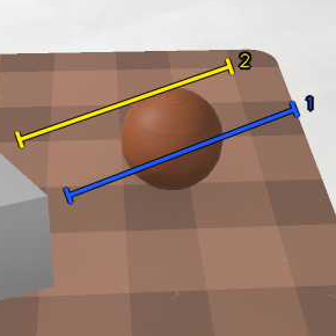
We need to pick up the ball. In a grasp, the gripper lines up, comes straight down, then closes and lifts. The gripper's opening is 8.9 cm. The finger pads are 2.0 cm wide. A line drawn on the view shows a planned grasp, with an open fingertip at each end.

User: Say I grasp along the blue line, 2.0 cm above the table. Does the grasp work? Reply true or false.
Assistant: true
